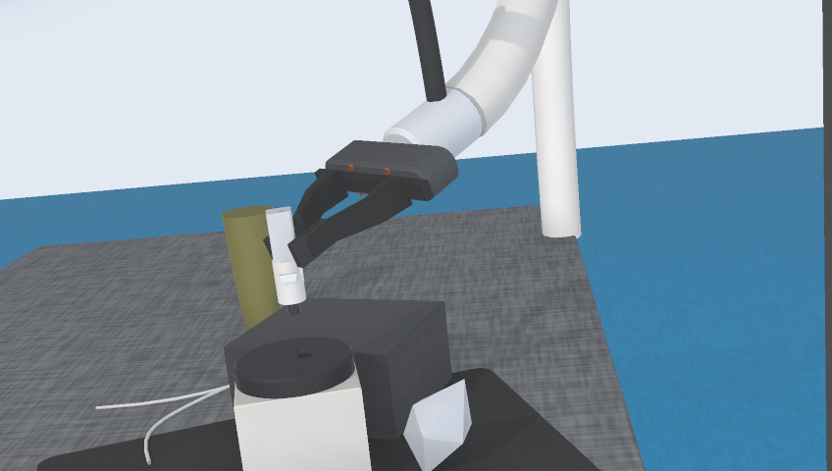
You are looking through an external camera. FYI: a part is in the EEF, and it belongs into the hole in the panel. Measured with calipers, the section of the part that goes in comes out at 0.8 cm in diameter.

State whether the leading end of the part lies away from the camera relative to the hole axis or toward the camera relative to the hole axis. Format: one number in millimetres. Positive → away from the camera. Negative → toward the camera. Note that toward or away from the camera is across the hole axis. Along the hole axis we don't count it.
-7
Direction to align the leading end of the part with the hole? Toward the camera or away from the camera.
Away
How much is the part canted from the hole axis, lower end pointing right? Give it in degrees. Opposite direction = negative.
+1
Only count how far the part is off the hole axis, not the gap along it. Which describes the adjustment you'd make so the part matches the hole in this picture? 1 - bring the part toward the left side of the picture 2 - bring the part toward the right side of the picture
2
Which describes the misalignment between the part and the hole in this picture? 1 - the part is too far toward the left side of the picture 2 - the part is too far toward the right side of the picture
1
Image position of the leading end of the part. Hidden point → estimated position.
x=294, y=313
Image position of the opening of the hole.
x=304, y=355
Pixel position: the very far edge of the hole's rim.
x=304, y=352
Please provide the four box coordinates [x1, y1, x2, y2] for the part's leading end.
[288, 310, 300, 315]
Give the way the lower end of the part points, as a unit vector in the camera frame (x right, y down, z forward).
[0.12, 0.96, 0.25]
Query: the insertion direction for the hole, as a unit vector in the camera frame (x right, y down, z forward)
[0.10, 0.97, 0.24]
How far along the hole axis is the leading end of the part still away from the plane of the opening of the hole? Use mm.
29 mm
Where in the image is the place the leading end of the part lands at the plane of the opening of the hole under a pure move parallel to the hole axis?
x=300, y=359
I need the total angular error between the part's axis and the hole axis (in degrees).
1 deg
